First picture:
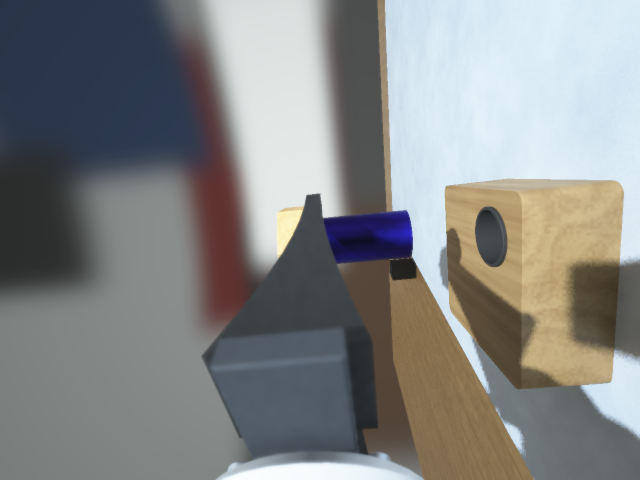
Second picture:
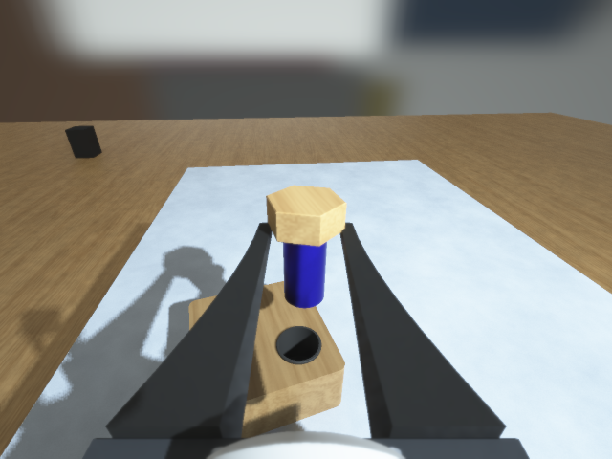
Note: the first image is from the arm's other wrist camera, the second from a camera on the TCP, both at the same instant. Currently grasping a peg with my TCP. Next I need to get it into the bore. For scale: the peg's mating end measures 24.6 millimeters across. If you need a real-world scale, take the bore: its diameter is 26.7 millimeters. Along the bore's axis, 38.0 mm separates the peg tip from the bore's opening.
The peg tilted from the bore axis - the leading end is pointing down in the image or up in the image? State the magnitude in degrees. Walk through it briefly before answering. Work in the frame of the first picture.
Leading end at (407, 234)
50 mm back along its center line: (310, 242)
If it were straight, that would be at (310, 244)
The difference has a component of 1.7 px up in the image
At about 1.92 px/mm, that's 1.7 / 1.92 = 0.9 mm
Its rear end leans asin(0.9 / 50) = 1° that way, so its leading end points down in the image
Answer: Down, 1 degree
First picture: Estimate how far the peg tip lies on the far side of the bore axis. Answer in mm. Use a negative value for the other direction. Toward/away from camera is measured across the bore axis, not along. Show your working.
The first picture: leading end at (407, 234), bore at (487, 237)
The second picture: leading end at (304, 294), bore at (299, 343)
Let g be the gap along the axis, d the offset away from the first picture's camera, and s the offset downward in the first picture
s ≈ -5.6 mm
In the first picture it looks 35.8 mm out along the axis: 0.92 g + 0.4 d + 0.01 s = 35.8
In the second picture it looks 3.6 mm across the axis (right is positive): -0.5 d - 0.87 s = 3.6
Solving: g = 37.9 mm, d = 2.5 mm
Answer: 2.5
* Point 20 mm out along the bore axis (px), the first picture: (446, 241)
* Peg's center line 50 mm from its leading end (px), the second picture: (305, 221)
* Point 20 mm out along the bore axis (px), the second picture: (298, 321)
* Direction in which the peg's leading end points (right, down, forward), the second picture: [-0.01, 0.87, 0.49]
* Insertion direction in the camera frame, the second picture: [0.00, 0.87, 0.50]
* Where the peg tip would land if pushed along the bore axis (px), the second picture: (304, 336)
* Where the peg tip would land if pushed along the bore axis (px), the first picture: (484, 226)
